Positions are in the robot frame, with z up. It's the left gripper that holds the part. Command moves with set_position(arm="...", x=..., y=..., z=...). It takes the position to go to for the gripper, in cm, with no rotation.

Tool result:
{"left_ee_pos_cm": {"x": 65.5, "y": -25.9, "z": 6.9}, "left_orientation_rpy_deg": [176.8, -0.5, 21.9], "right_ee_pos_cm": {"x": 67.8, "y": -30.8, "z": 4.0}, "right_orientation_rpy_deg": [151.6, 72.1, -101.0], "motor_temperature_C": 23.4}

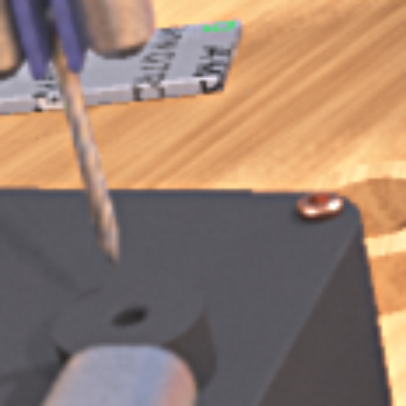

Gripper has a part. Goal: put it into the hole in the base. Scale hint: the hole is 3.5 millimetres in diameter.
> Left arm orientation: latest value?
[176.8, -0.5, 21.9]
